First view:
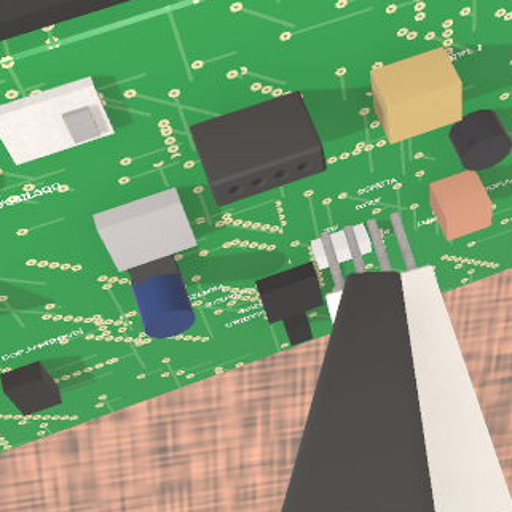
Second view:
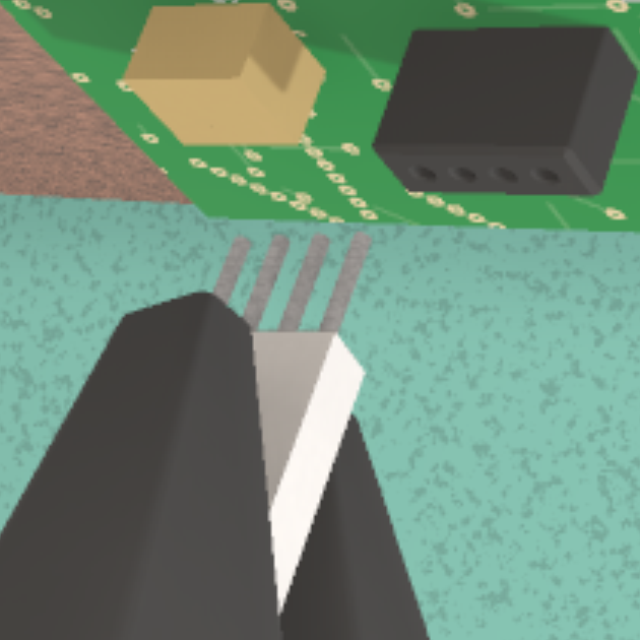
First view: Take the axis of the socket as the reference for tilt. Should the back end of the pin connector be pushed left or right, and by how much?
Right, 5°
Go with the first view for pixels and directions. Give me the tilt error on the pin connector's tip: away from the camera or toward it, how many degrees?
Toward the camera, 6°
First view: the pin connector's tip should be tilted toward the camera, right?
no
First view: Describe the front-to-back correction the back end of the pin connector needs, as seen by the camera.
Leaning toward the camera
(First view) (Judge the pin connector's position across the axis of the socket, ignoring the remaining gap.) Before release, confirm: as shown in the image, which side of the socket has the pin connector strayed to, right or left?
Right
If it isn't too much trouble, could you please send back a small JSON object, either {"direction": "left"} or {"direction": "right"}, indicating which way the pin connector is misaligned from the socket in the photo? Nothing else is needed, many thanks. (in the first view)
{"direction": "right"}
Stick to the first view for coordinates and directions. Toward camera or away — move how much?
4 mm toward the camera.
